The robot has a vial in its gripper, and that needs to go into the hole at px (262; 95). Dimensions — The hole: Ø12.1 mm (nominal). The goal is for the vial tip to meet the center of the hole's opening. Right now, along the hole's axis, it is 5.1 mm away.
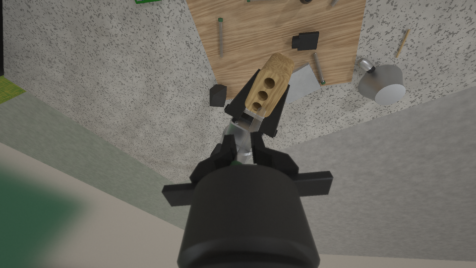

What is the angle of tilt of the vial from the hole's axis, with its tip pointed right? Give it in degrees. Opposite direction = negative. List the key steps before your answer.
Tip at (262, 110)
50 mm back along its center line: (249, 139)
If it were straight, that would be at (247, 139)
The difference has a component of 1.3 px right
At about 1.11 px/mm, that's 1.3 / 1.11 = 1.2 mm
Its rear end leans asin(1.2 / 50) = 1° that way, so its tip points left
Final answer: -1
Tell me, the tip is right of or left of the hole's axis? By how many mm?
Right, 7.0 mm
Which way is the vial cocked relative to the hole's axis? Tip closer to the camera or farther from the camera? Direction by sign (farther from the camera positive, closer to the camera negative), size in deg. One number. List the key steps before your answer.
If it were straight, the vial would be seen about 35° from end-on
It's seen about 34° from end-on
Its rear end leans 35 - 34 = 1° closer to the camera, so its tip points farther from the camera
Final answer: 1
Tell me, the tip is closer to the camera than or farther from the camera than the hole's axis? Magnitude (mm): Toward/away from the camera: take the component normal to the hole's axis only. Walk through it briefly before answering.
Tip at (262, 110), hole at (262, 95)
Gap along the axis ≈ 5.1 mm
Pushed straight in, it lands at (263, 107)
Its miss has a component of 10.3 px farther from the camera
Scale that way ≈ 0.79 px/mm
Offset = 10.3 / 0.79 = 13.0 mm
Final answer: Farther, 13.0 mm
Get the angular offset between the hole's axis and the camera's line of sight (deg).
31°
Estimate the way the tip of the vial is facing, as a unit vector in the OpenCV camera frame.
[0.33, -0.62, 0.71]
